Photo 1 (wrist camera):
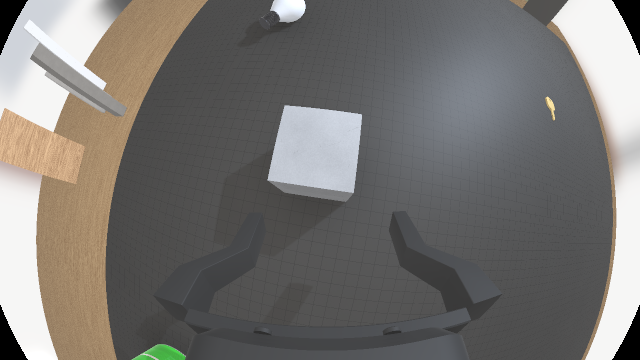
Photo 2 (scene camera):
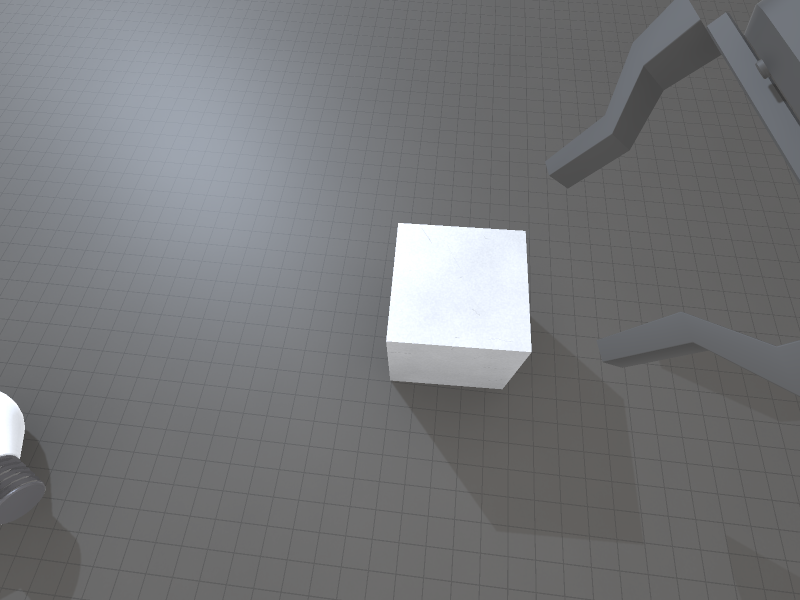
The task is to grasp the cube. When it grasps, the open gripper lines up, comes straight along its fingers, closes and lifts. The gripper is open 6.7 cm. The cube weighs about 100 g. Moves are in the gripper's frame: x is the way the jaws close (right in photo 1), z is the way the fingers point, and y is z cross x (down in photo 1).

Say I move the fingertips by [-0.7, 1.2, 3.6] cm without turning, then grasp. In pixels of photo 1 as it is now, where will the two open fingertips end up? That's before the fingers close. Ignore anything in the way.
[270, 203] and [366, 202]

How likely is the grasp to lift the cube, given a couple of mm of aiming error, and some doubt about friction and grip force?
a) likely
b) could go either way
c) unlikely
c
